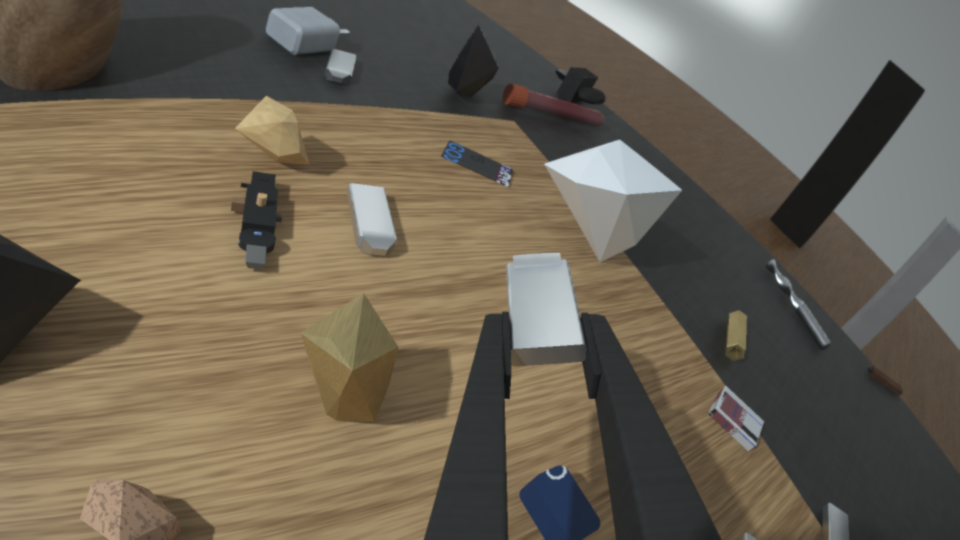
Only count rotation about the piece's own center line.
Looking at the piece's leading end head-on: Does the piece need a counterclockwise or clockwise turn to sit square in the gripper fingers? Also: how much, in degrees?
counterclockwise, 5.5 deg
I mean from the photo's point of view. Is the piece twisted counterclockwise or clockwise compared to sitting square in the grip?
counterclockwise
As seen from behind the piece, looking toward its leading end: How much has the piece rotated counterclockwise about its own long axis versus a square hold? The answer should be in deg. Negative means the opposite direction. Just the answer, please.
5.5
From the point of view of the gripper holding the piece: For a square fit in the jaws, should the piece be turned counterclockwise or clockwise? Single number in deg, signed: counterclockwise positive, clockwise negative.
-5.5
